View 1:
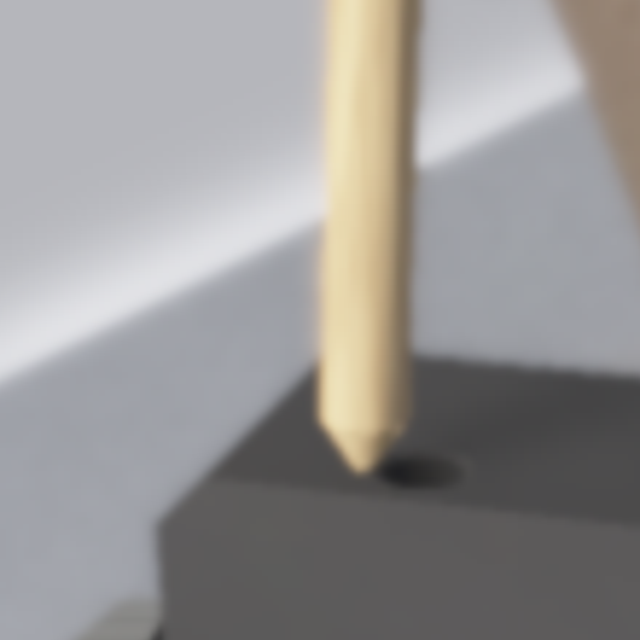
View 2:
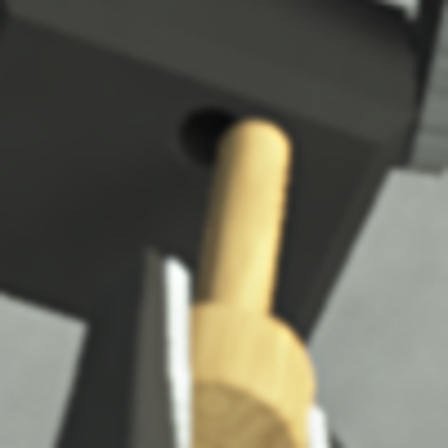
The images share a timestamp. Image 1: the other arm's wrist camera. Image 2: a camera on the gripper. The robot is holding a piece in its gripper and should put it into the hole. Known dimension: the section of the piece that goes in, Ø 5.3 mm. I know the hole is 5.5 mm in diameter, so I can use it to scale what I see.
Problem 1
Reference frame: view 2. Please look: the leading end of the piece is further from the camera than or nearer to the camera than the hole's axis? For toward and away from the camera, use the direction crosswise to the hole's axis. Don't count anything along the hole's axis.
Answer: Nearer

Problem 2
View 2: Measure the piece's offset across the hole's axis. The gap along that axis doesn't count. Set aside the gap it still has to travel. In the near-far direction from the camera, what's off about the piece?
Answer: It's too near the camera.
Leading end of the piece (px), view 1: (364, 464)
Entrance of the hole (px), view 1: (423, 468)
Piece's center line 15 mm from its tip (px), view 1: (370, 225)
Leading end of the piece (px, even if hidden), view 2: (256, 131)
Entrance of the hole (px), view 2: (210, 140)
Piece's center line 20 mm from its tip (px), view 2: (236, 266)
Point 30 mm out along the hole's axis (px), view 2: (197, 344)
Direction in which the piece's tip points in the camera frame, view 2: [0.08, -0.47, 0.88]
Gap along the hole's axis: 1.1 mm
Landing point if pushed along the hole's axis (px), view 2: (257, 125)
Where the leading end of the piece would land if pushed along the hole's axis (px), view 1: (364, 480)
